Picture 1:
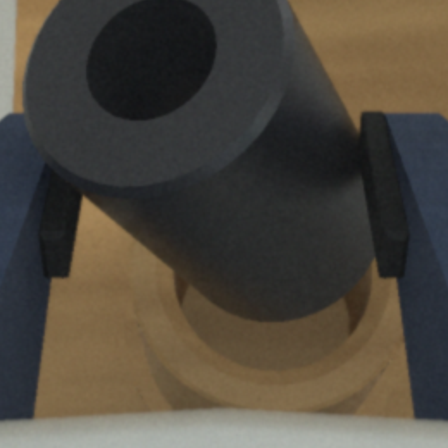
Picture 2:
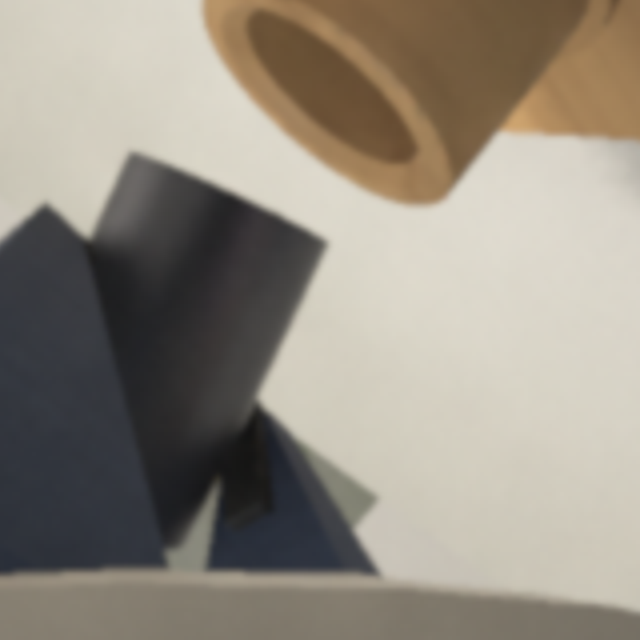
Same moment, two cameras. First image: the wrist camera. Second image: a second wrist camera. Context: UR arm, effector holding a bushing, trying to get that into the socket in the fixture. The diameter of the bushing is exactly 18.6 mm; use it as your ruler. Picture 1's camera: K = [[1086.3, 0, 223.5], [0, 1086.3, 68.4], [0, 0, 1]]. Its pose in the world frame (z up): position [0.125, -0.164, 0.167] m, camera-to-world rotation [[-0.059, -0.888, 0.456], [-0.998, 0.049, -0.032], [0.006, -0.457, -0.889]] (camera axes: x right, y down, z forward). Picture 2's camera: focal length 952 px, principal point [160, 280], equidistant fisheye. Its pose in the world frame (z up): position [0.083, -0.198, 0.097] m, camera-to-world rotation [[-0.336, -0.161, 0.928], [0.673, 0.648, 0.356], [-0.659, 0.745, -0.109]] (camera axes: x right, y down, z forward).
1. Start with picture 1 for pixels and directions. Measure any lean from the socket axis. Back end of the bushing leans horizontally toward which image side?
Left
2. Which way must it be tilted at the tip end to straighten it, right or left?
left
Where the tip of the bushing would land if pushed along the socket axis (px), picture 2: [314, 101]
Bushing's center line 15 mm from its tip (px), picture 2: [154, 359]
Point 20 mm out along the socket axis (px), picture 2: [166, 274]
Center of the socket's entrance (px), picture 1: [273, 264]
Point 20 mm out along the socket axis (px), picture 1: [285, 188]
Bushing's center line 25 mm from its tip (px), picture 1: [171, 83]
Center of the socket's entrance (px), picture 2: [319, 101]
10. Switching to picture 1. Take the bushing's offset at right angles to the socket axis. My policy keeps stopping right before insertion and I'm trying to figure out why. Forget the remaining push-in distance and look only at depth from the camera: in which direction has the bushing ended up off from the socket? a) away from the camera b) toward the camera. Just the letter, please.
a
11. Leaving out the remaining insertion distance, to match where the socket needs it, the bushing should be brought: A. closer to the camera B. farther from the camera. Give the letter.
A
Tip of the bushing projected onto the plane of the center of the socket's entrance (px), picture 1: [272, 255]
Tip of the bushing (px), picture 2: [229, 197]
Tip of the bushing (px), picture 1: [278, 214]
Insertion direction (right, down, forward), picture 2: [0.66, -0.74, 0.11]
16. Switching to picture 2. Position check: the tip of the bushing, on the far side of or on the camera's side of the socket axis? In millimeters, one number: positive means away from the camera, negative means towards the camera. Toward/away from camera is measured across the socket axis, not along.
1
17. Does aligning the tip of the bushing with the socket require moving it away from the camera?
No
